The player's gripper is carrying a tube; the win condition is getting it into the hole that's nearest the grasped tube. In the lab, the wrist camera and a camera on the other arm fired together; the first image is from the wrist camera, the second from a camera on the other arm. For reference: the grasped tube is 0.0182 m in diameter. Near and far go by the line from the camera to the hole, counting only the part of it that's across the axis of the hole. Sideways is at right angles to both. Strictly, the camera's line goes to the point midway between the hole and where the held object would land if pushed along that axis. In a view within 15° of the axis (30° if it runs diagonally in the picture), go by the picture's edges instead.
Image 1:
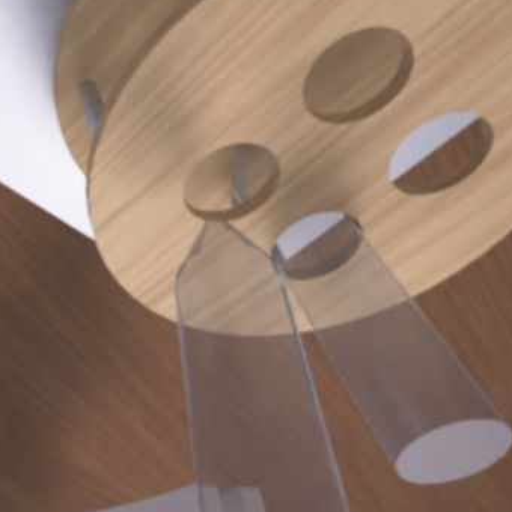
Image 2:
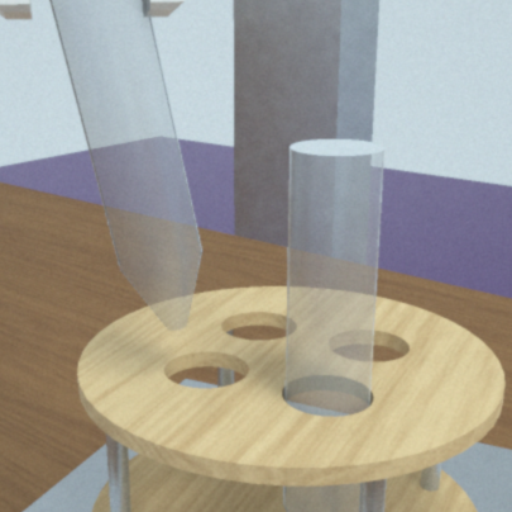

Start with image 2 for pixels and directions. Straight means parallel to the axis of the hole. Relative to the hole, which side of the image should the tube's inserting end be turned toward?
Left

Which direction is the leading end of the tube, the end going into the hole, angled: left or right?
right

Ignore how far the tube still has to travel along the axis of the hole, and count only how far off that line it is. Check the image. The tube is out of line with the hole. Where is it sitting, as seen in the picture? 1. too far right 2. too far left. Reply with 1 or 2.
2

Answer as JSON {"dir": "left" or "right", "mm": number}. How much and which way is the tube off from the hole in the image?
{"dir": "left", "mm": 6.5}

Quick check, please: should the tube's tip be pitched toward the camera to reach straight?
Yes

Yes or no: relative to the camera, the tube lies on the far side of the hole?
No

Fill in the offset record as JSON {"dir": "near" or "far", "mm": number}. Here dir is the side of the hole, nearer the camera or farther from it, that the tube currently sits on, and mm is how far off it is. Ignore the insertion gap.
{"dir": "near", "mm": 2.4}

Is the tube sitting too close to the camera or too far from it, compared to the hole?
Too close
